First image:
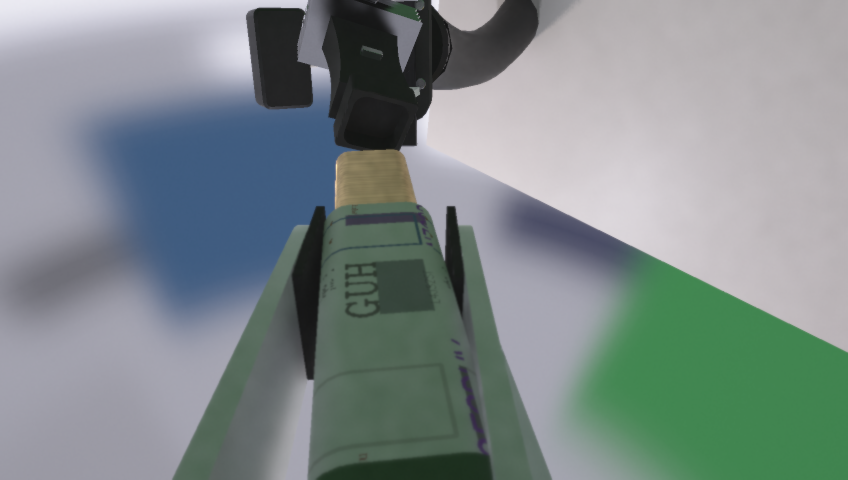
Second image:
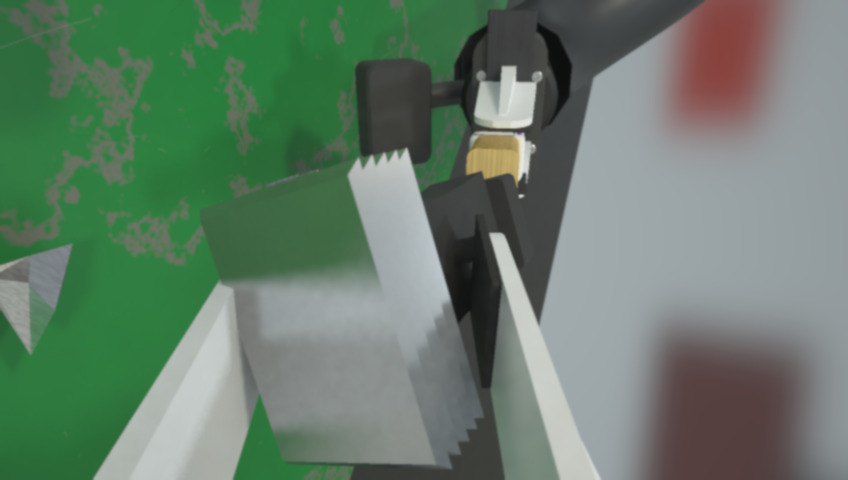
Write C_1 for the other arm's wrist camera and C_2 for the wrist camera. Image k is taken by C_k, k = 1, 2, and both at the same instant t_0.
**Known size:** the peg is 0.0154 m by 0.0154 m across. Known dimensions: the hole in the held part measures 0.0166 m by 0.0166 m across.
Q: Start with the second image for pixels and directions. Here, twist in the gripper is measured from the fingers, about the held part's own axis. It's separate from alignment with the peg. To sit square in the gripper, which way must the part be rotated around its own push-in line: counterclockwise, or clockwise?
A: It must be rotated clockwise, by 18 degrees.
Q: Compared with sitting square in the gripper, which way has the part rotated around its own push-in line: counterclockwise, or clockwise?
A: It has rotated counterclockwise, by 18 degrees.
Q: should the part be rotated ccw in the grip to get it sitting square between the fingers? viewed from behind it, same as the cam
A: no
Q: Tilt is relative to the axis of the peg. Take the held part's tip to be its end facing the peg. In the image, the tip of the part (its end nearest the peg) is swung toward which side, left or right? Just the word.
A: right
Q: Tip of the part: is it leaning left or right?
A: Right.
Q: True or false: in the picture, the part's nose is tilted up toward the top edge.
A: False
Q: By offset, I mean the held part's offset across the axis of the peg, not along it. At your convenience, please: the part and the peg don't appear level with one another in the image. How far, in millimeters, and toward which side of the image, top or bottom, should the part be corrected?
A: Toward the top, 3.0 mm
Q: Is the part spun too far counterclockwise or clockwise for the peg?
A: Counterclockwise
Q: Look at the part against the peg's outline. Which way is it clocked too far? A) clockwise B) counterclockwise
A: B
